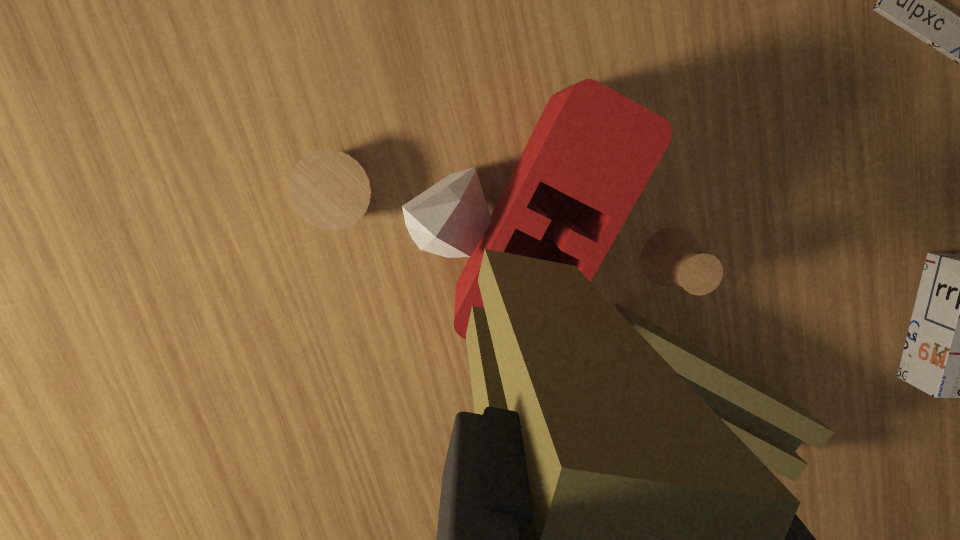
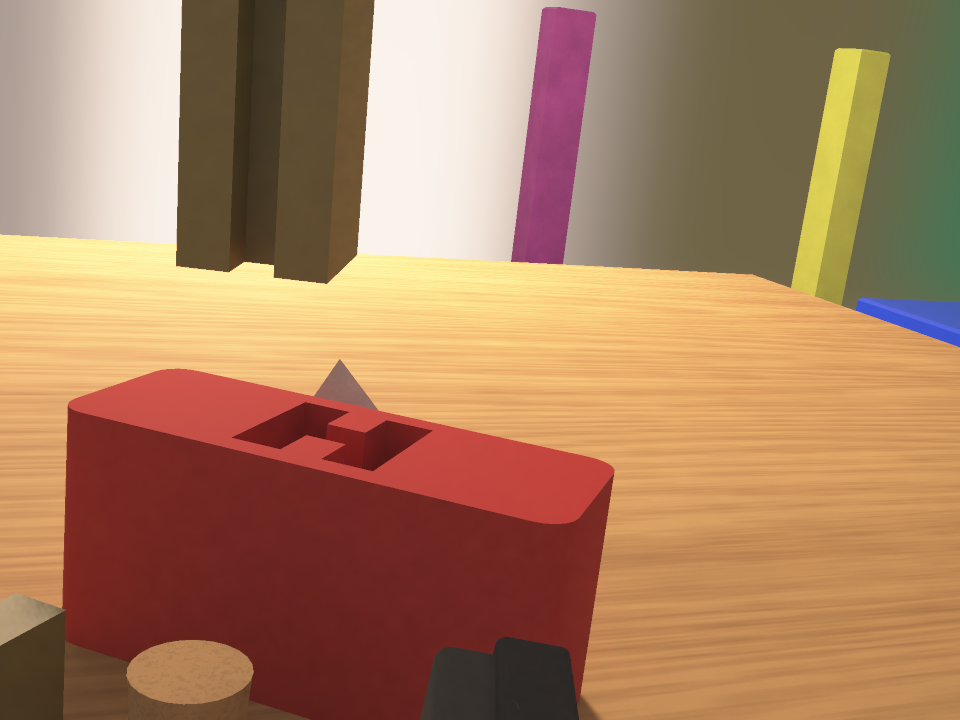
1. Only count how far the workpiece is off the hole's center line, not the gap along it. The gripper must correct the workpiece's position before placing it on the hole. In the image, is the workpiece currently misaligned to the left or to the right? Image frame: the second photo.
To the left
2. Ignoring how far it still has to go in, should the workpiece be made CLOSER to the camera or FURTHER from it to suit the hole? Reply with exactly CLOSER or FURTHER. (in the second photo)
CLOSER
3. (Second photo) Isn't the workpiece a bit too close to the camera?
No
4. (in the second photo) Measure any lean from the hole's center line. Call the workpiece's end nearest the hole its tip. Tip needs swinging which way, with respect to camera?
Toward the camera.
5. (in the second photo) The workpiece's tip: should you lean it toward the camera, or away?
toward
